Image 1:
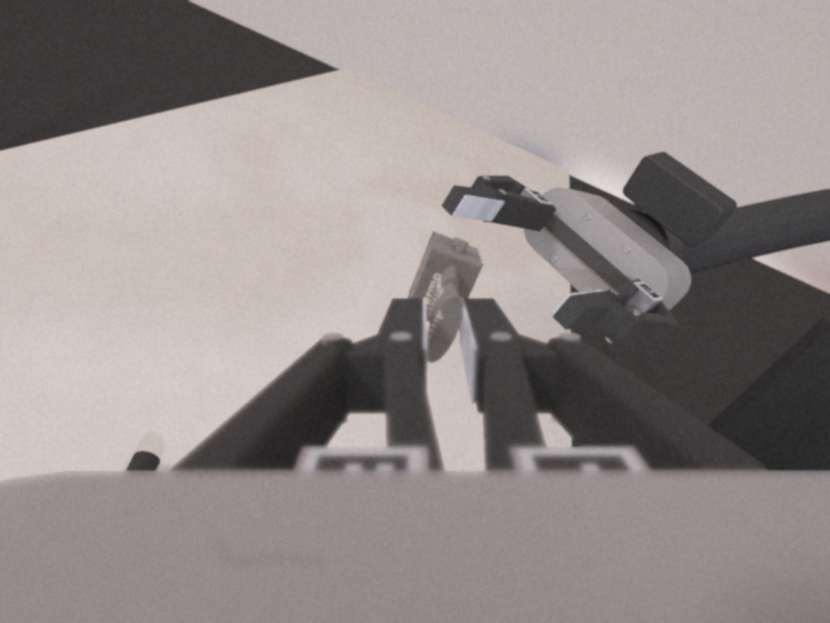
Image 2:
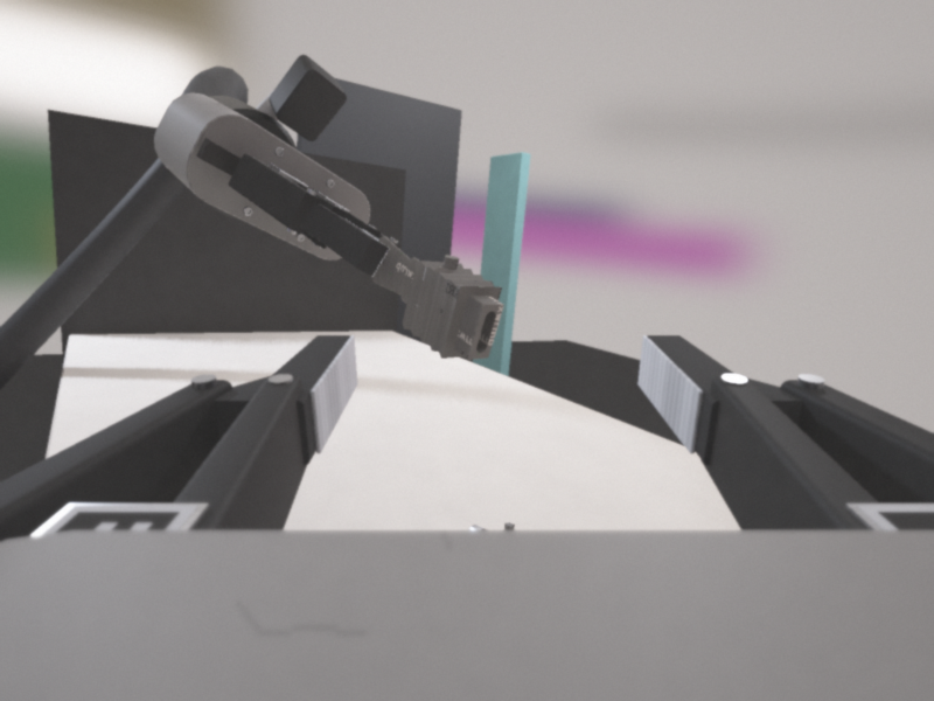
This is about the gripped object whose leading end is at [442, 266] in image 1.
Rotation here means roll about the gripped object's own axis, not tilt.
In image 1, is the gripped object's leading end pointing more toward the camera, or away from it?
away
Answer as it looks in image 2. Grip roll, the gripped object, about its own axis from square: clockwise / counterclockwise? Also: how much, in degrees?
counterclockwise, 21°
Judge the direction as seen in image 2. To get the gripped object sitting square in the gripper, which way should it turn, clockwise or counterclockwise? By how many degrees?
clockwise, 21°
